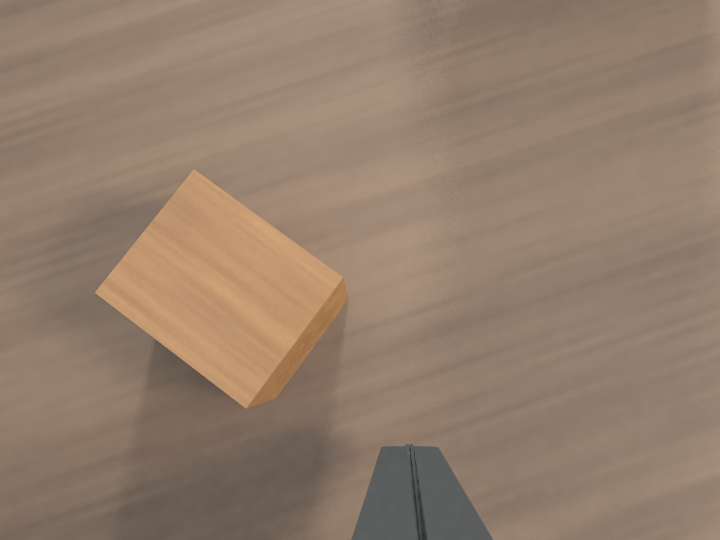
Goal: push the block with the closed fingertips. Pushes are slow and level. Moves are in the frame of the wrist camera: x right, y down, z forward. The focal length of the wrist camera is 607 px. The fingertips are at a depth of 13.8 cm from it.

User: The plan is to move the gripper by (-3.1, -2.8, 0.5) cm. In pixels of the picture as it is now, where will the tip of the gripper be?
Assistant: (277, 331)

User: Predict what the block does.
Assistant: It slides along with almost no turn.
